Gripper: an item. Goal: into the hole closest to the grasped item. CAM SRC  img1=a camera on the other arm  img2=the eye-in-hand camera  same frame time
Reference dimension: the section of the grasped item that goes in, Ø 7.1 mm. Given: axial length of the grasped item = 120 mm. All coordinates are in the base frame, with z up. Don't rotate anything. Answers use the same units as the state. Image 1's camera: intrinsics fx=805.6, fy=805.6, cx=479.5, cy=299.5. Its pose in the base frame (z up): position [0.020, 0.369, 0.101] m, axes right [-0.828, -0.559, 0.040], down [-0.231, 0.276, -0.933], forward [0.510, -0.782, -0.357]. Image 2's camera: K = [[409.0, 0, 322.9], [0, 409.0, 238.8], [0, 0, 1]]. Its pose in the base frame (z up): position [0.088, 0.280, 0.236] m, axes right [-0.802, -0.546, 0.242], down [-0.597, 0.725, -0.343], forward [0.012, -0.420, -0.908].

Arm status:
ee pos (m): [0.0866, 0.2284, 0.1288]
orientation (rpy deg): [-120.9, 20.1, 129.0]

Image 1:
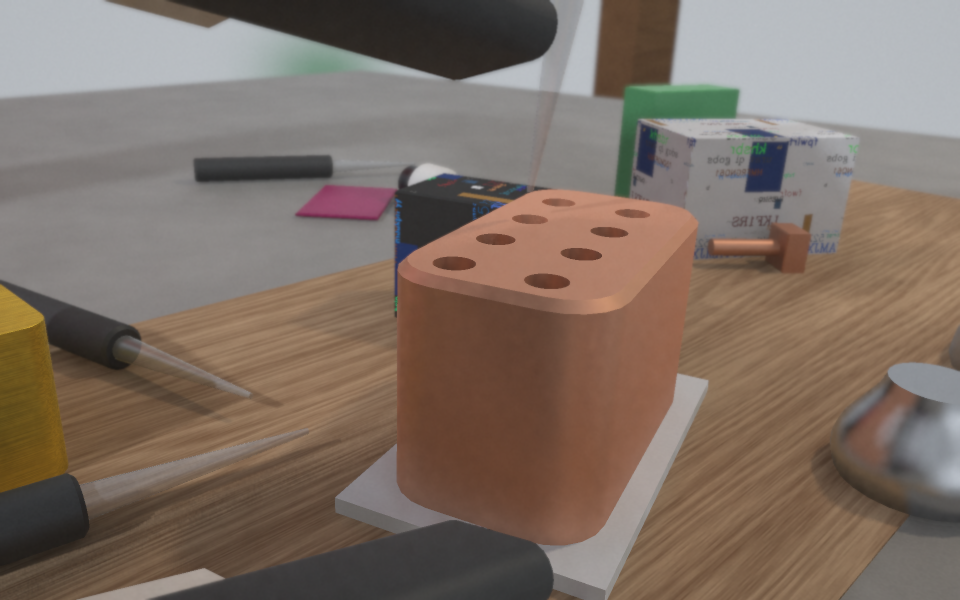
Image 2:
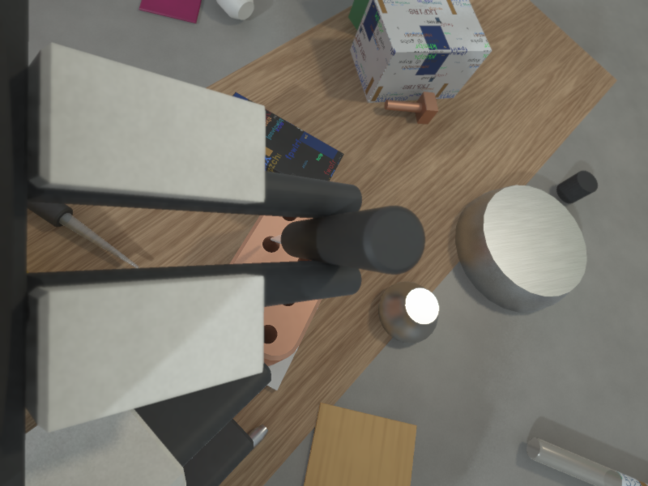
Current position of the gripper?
[0.0866, 0.2284, 0.1288]
